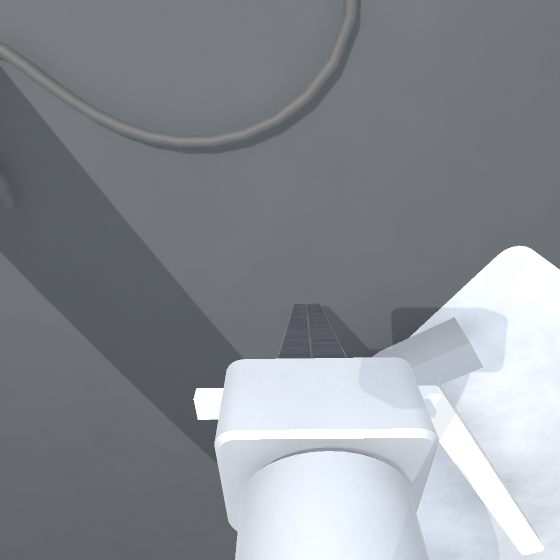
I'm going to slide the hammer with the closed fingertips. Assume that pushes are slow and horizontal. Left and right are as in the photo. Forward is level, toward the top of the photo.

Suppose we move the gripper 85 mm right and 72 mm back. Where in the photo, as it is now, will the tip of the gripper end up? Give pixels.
(445, 405)

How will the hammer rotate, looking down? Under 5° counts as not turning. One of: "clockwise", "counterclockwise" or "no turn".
no turn
